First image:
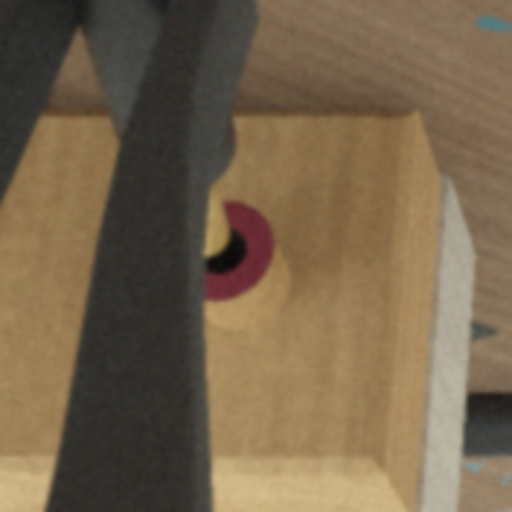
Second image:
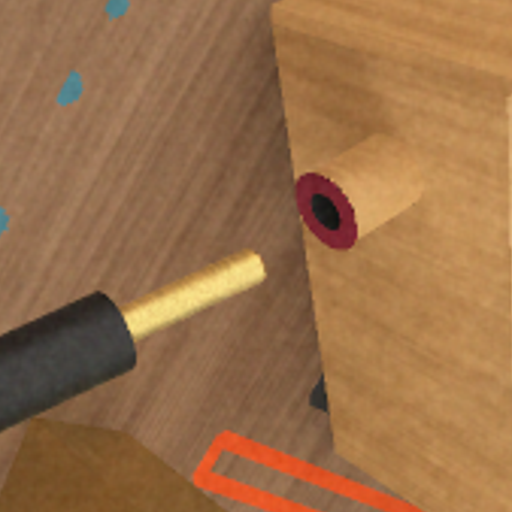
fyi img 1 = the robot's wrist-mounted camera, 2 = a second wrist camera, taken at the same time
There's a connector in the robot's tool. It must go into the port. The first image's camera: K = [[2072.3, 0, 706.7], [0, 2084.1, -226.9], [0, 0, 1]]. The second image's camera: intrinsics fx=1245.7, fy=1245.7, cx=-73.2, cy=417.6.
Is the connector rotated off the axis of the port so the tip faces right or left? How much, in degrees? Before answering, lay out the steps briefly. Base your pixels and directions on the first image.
Tip at (206, 237)
30 mm back along its center line: (160, 74)
If it were straight, that would be at (118, 99)
The difference has a component of 37.3 px right
At about 13.16 px/mm, that's 37.3 / 13.16 = 2.8 mm
Its rear end leans asin(2.8 / 30) = 5° that way, so its tip points left
Answer: 5° left
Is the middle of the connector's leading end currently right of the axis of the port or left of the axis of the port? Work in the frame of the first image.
Right
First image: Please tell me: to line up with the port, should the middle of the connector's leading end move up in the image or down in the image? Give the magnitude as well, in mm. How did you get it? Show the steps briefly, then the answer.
Tip at (206, 237), port at (222, 250)
Gap along the axis ≈ 11.9 mm
Pushed straight in, it lands at (234, 281)
Its miss has a component of 31.1 px down in the image
Scale that way ≈ 10.61 px/mm
Offset = 31.1 / 10.61 = 2.9 mm
Answer: 2.9 mm up
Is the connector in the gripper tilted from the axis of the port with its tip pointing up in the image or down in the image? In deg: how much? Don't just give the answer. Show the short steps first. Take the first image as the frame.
Tip at (206, 237)
30 mm back along its center line: (160, 74)
If it were straight, that would be at (118, 99)
The difference has a component of 26.3 px up in the image
At about 12.46 px/mm, that's 26.3 / 12.46 = 2.1 mm
Its rear end leans asin(2.1 / 30) = 4° that way, so its tip points down in the image
Answer: 4° down
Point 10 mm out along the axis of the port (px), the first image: (198, 212)
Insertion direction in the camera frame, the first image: [0.01, 0.53, 0.85]
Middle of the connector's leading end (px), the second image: (257, 263)
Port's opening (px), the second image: (325, 211)
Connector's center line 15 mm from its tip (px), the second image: (137, 319)
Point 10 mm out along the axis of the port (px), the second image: (255, 256)
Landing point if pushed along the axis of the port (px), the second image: (343, 209)
